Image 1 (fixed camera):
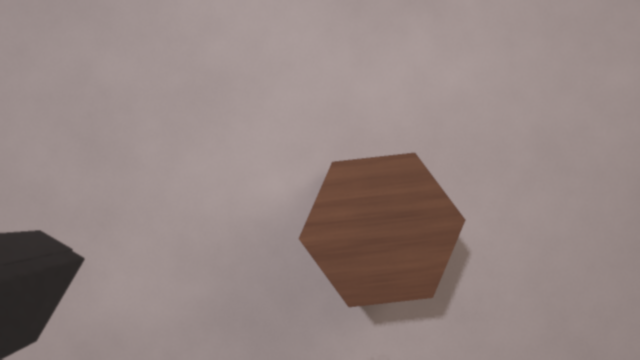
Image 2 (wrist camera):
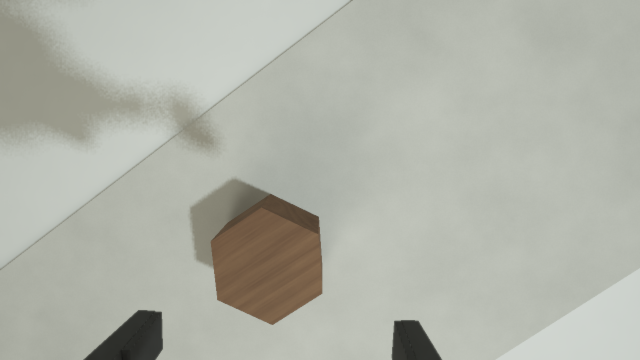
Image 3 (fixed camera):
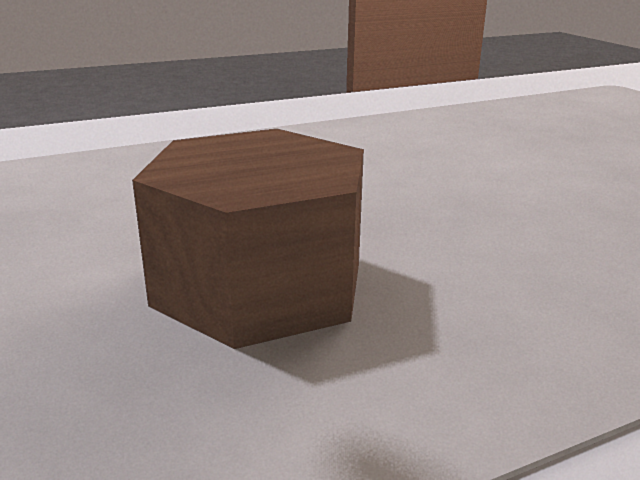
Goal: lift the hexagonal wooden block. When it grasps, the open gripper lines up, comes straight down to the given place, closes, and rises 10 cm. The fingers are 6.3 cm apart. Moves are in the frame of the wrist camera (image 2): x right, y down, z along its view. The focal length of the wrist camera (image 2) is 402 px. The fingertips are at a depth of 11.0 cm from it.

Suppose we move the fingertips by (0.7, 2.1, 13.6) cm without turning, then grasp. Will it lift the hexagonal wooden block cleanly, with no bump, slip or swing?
No

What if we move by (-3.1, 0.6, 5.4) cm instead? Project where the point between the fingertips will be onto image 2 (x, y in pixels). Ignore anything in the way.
(215, 298)

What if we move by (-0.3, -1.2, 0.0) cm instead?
(266, 289)

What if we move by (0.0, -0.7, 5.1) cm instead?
(291, 267)

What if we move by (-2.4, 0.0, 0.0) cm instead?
(192, 334)

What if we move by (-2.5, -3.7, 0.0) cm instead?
(187, 198)

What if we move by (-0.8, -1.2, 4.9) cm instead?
(269, 257)
